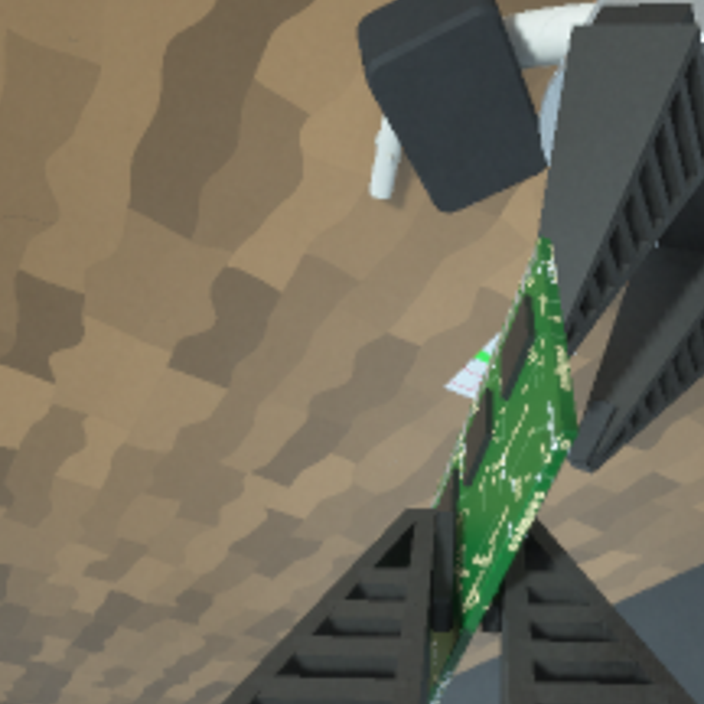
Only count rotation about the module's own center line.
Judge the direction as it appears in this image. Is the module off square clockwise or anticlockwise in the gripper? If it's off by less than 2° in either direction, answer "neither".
Clockwise
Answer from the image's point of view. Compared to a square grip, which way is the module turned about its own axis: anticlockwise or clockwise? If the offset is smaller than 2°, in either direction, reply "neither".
Clockwise
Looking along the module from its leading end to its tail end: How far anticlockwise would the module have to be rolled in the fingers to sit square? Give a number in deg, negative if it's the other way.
-17
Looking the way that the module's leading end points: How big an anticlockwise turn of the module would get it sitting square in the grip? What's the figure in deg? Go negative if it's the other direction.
17
